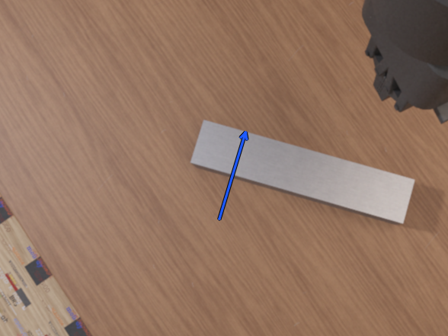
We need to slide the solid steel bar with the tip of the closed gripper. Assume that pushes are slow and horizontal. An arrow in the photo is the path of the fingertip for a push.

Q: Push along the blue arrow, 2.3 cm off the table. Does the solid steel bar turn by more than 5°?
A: Yes.

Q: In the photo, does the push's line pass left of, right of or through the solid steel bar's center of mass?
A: Left of it

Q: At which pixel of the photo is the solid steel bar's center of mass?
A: (302, 173)

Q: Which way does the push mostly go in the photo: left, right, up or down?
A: up
